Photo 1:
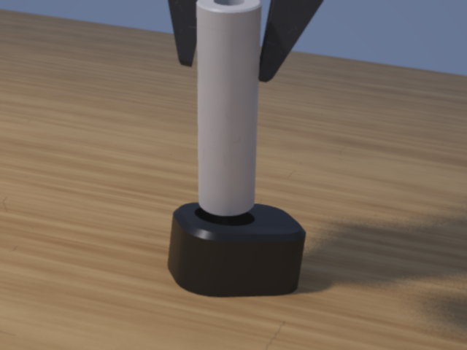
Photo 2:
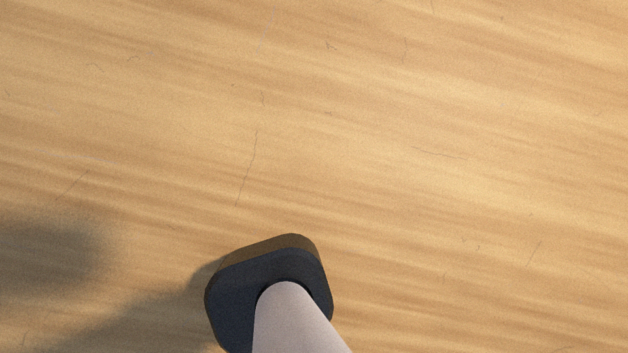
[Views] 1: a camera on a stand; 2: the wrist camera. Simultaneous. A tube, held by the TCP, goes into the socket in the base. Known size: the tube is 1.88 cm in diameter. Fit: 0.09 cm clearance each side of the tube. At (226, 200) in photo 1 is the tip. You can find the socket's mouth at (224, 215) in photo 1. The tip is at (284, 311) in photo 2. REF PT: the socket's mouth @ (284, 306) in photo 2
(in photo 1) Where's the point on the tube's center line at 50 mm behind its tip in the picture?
(228, 58)
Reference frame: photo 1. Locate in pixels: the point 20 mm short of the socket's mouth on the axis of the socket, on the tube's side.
(231, 158)
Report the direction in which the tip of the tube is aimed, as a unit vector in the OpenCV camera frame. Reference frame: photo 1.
[-0.02, 0.87, 0.49]
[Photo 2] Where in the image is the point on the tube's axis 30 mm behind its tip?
(295, 350)
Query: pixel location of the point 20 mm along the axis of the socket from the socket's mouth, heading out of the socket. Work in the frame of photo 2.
(283, 345)
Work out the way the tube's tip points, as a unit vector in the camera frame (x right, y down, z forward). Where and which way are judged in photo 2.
[-0.19, 0.19, 0.96]
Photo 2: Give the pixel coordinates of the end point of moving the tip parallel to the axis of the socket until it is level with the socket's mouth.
(284, 302)
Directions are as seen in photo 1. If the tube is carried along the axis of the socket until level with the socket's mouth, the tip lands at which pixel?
(224, 216)
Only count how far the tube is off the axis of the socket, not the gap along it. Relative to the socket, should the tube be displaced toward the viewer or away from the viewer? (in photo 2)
Away from the viewer
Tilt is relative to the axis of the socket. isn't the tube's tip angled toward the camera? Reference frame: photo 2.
no
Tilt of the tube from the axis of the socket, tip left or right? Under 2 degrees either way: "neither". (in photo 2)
Left
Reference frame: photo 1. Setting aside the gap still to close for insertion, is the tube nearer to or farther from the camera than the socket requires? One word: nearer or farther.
nearer
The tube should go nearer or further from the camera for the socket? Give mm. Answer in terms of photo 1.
Further, 1.3 mm.
